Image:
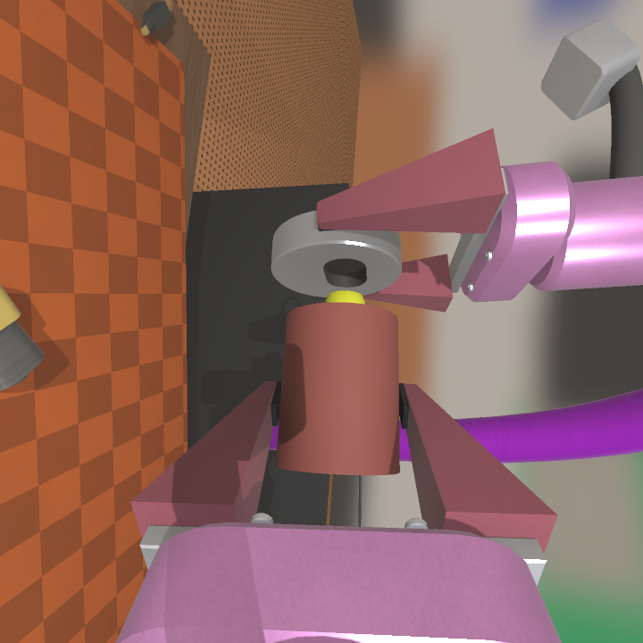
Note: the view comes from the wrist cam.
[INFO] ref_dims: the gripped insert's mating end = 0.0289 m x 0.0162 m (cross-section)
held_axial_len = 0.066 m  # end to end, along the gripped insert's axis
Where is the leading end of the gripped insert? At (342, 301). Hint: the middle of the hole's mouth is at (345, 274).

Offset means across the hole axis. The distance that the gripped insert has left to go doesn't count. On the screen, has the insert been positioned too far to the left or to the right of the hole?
It has been positioned too far to the left.
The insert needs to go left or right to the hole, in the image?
Right
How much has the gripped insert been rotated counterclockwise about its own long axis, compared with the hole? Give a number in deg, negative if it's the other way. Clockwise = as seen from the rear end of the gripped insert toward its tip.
-16
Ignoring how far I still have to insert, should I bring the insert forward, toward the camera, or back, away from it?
I should bring it back.
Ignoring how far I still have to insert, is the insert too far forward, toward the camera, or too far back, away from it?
It's too far forward.
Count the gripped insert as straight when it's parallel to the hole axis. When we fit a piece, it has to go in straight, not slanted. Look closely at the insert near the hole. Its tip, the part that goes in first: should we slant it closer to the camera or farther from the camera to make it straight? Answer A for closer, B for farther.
B
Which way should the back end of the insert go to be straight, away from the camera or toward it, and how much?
Toward the camera, 2 degrees.
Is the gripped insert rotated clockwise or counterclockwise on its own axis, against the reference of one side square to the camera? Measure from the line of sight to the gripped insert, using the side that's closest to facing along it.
clockwise
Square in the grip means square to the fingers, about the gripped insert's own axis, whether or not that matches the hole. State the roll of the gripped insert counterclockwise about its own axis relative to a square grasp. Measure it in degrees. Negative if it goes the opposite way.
-11
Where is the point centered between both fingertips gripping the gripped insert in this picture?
(339, 391)
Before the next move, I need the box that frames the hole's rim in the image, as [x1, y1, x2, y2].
[323, 258, 366, 287]
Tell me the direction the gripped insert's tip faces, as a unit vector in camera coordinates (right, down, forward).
[0.04, -0.96, 0.28]
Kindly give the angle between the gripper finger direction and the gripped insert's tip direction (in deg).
48 degrees
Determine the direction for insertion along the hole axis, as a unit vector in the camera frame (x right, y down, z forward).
[0.02, -0.95, 0.31]
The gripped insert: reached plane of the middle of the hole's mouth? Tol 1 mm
no
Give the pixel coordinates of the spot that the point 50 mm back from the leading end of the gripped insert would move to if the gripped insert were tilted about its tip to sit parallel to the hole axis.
(341, 423)
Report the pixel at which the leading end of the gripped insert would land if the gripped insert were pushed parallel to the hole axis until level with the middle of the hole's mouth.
(342, 256)
